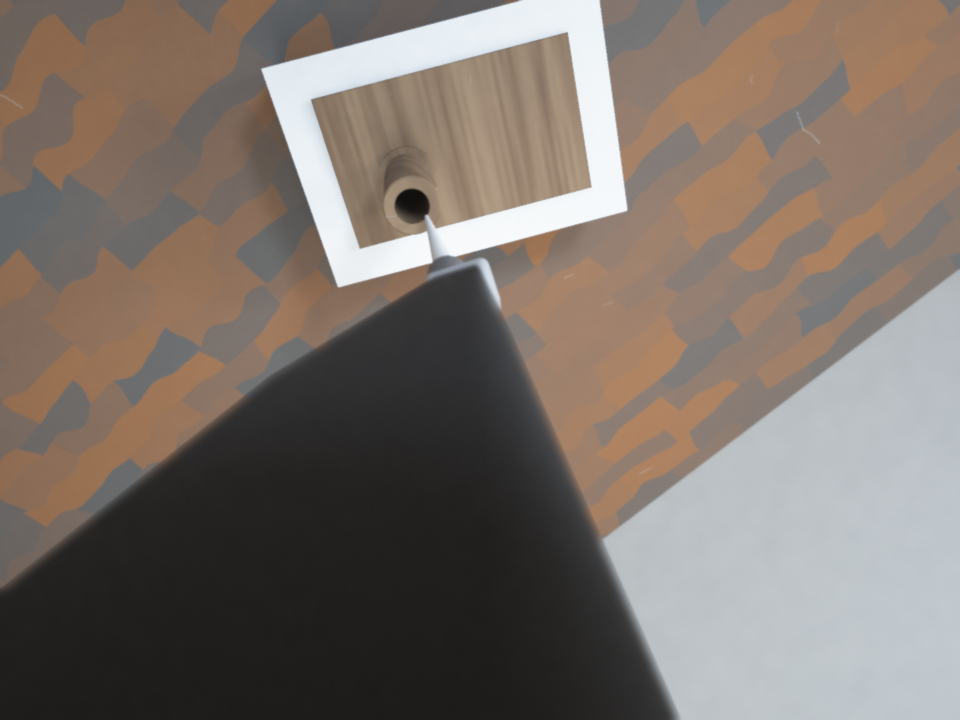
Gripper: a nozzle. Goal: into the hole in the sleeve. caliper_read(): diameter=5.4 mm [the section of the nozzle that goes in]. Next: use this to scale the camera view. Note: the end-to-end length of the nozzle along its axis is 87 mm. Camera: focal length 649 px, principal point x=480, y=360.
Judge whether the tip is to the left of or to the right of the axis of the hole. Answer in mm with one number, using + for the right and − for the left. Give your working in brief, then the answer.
Tip at x=426, y=217, hole at x=412, y=206
Gap along the axis ≈ 0.2 mm
Pushed straight in, it lands at x=426, y=216
Its miss has a component of 13.7 px to the right
Scale that way ≈ 3.76 px/mm
Offset = 13.7 / 3.76 = 3.6 mm
Final answer: 3.6
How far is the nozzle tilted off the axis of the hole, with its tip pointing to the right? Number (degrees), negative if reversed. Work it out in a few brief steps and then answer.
Tip at x=426, y=217
30 mm back along its center line: x=439, y=253
If it were straight, that would be at x=432, y=246
The difference has a component of 6.7 px to the right
At about 4.41 px/mm, that's 6.7 / 4.41 = 1.5 mm
Its back end leans asin(1.5 / 30) = 3° that way, so its tip points to the left
Final answer: -3
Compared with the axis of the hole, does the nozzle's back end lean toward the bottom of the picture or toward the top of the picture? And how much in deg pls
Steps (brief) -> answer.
Tip at x=426, y=217
30 mm back along its center line: x=439, y=253
If it were straight, that would be at x=432, y=246
The difference has a component of 7.0 px toward the bottom of the picture
At about 4.31 px/mm, that's 7.0 / 4.31 = 1.6 mm
Its back end leans asin(1.6 / 30) = 3° that way, so its tip points toward the top of the picture
Final answer: 3° down
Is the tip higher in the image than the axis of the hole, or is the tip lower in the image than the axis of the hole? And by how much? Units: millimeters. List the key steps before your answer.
Tip at x=426, y=217, hole at x=412, y=206
Gap along the axis ≈ 0.2 mm
Pushed straight in, it lands at x=426, y=216
Its miss has a component of 10.8 px toward the bottom of the picture
Scale that way ≈ 3.76 px/mm
Offset = 10.8 / 3.76 = 2.9 mm
Final answer: 2.9 mm lower
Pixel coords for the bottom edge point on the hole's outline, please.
x=412, y=223
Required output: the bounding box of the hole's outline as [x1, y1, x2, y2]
[394, 188, 429, 223]
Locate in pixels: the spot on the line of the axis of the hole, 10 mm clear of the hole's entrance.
x=413, y=214
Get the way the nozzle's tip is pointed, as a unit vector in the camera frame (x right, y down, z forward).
[-0.17, -0.47, 0.87]
